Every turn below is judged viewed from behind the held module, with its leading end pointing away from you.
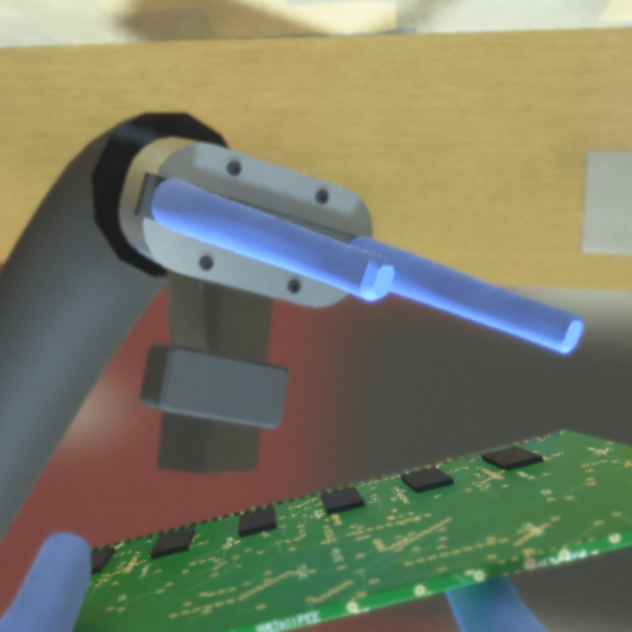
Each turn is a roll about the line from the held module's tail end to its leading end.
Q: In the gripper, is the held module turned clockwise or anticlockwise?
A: Anticlockwise
